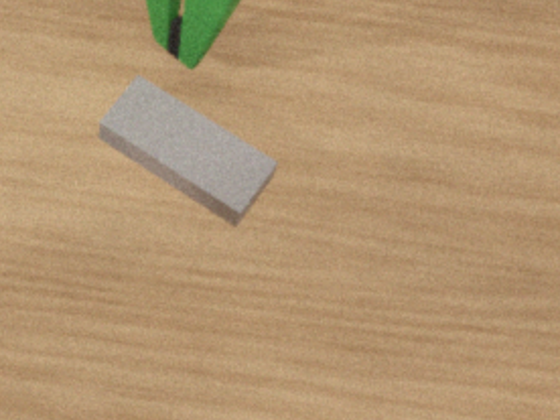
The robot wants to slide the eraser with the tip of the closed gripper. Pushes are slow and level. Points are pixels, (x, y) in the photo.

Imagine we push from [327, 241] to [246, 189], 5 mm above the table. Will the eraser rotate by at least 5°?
No
